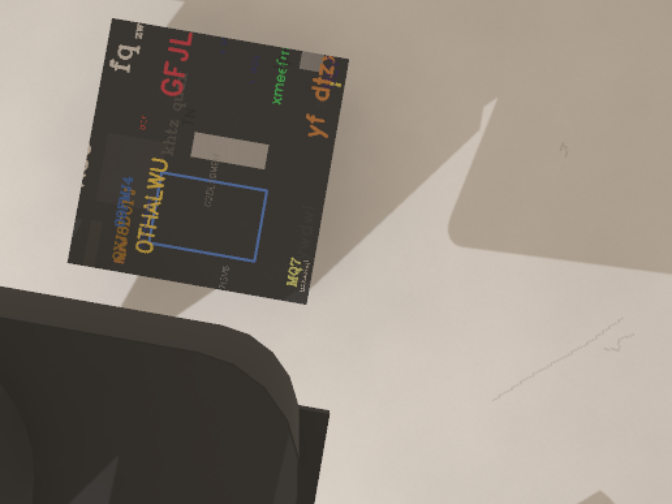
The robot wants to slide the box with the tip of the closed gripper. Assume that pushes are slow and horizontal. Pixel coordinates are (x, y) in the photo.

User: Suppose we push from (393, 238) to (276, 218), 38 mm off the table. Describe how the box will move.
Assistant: It slides, and turns clockwise by about 10° (seen from above).
